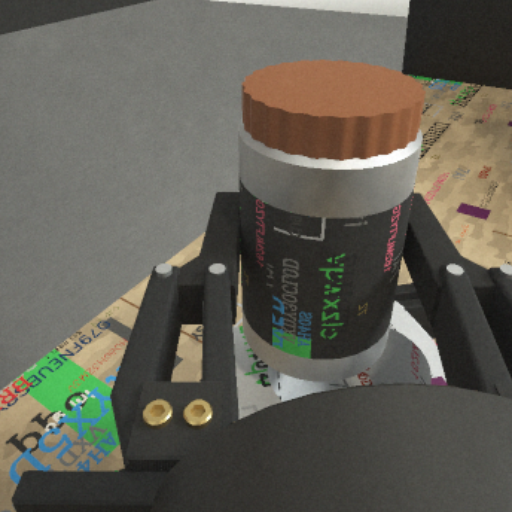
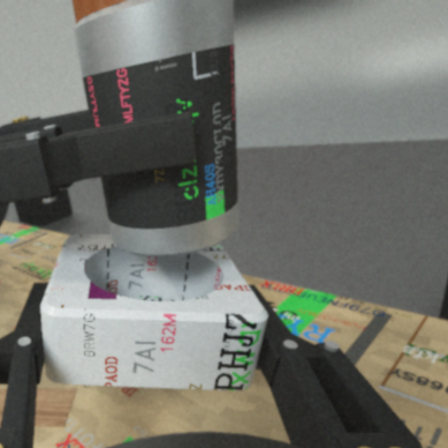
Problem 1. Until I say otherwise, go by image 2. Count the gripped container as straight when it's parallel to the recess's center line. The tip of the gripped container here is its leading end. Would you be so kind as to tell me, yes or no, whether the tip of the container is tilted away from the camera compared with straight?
Yes
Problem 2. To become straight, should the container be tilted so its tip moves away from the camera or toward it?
It should be tilted so its tip moves toward the camera.
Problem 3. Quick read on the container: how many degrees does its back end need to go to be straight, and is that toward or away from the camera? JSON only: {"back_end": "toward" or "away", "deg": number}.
{"back_end": "away", "deg": 3}
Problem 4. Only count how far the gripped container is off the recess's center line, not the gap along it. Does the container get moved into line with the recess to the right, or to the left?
left
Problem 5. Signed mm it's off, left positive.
-7.9 mm
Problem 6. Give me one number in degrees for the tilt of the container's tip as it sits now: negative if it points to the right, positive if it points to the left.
-11°
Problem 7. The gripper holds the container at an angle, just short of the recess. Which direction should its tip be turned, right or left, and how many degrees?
Left, 11 degrees
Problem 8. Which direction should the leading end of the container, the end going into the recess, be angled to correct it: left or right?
left
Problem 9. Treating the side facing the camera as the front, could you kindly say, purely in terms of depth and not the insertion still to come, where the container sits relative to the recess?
Behind it
